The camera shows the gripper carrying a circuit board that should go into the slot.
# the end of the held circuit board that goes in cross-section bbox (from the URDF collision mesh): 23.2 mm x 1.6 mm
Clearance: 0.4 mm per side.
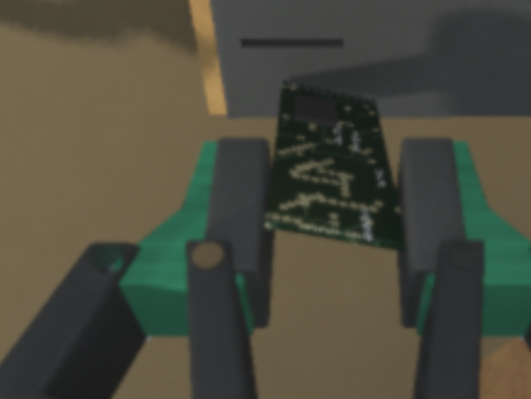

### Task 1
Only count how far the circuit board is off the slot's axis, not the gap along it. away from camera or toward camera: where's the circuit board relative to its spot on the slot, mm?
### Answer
away from camera, 12.8 mm

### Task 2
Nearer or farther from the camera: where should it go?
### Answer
nearer

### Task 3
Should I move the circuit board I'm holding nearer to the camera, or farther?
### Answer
I should move it nearer.

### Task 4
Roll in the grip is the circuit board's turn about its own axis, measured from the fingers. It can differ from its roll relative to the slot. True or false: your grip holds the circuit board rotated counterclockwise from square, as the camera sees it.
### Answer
False

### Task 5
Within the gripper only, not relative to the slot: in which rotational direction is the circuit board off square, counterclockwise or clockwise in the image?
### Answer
Clockwise

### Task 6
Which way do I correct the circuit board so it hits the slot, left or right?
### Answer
left

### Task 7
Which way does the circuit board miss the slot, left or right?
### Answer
right

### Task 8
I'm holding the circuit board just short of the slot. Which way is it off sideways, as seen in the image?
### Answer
Right.

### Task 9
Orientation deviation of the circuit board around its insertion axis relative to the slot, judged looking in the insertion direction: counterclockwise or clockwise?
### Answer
clockwise

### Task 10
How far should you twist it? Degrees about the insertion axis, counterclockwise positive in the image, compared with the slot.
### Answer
+13.1

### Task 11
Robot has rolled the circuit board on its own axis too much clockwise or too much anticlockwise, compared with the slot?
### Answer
clockwise

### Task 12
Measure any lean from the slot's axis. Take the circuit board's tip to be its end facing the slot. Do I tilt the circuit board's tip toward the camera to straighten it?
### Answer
Yes.
